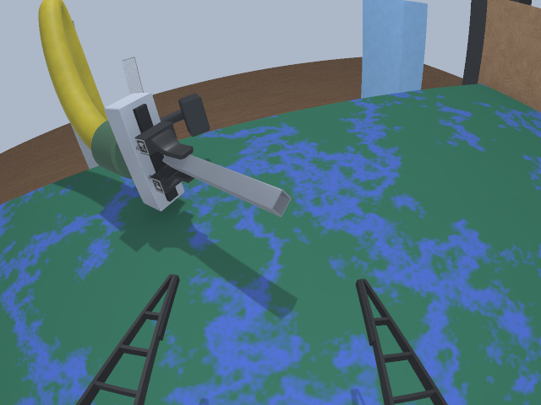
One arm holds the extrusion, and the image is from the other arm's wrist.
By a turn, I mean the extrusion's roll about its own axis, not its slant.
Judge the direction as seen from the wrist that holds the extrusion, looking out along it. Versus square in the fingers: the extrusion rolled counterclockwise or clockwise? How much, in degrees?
32 degrees clockwise

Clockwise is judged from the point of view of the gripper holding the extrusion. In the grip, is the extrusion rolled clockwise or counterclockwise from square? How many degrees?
32 degrees clockwise
